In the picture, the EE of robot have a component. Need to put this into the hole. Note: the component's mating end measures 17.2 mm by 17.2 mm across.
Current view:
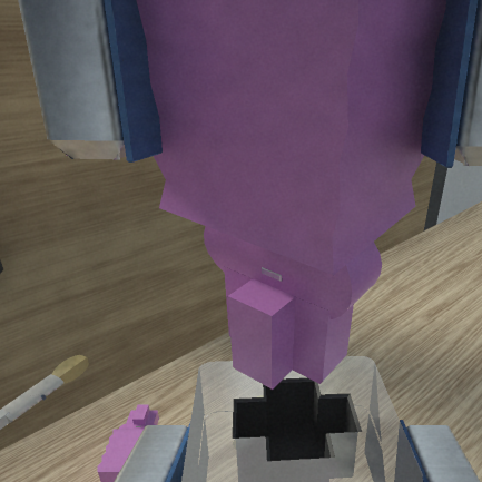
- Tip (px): [286, 349]
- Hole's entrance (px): [294, 414]
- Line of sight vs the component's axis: 48.5°
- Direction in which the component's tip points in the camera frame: [-0.03, 0.77, 0.64]
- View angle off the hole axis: 50.3°
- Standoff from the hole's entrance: 11 mm
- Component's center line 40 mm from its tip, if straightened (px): [288, 47]
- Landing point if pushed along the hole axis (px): [286, 405]
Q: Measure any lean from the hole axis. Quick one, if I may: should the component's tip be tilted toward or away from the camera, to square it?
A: Toward
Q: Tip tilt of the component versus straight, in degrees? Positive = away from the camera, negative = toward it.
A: +9.7°
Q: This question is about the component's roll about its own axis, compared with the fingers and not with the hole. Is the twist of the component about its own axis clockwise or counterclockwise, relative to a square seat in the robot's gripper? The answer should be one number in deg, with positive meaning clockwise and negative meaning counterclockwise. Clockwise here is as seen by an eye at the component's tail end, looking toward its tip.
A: 30.9
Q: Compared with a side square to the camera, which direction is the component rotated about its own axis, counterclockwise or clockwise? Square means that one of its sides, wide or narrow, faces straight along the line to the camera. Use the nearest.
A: Clockwise
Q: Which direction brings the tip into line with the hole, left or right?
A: Right
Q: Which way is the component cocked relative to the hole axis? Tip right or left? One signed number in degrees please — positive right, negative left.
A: -1.0
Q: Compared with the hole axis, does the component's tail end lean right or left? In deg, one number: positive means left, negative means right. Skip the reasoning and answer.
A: -1.0
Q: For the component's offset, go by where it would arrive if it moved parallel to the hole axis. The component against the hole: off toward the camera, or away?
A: away
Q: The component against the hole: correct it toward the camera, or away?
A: toward the camera
